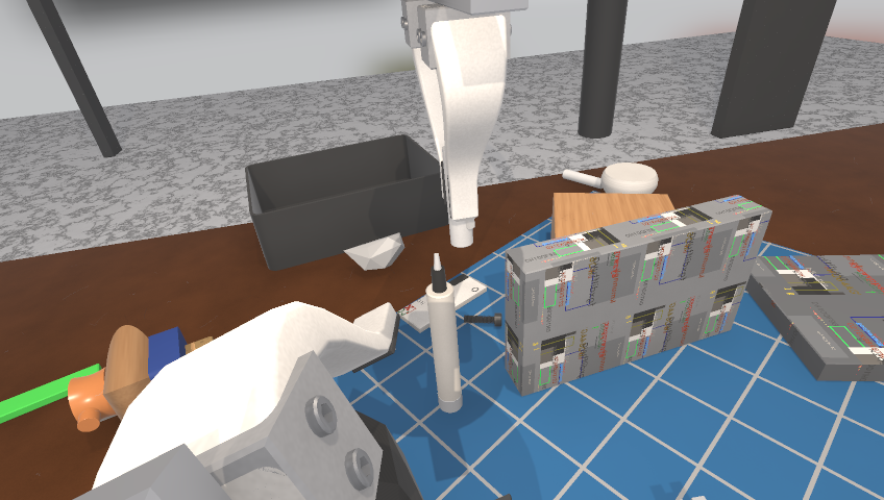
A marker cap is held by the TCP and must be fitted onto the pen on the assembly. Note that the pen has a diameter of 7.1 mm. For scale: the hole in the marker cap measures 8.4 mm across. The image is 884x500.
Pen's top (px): (436, 254)
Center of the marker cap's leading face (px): (462, 242)
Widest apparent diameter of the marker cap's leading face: 22 px
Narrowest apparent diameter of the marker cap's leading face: 11 px
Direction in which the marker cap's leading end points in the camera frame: [0.09, 0.87, 0.48]
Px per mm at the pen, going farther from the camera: 1.2
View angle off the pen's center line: 57°
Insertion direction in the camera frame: [0.07, 0.84, 0.53]
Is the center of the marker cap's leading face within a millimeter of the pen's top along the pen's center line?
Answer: Yes
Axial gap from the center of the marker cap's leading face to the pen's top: 0.4 mm
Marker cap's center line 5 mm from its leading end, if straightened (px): (461, 233)
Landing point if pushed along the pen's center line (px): (462, 243)
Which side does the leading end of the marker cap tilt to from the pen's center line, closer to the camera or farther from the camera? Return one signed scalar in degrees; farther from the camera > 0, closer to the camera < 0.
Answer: -3
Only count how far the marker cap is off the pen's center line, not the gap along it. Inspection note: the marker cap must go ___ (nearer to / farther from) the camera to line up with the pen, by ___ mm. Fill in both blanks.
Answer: Nearer to, 7.7 mm
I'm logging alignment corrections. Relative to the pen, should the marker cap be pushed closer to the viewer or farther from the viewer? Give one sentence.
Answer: It should be pushed closer to the viewer.
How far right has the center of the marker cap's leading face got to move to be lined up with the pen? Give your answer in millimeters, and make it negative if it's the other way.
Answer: -12.3
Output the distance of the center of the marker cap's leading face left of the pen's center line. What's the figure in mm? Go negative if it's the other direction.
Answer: -12.3
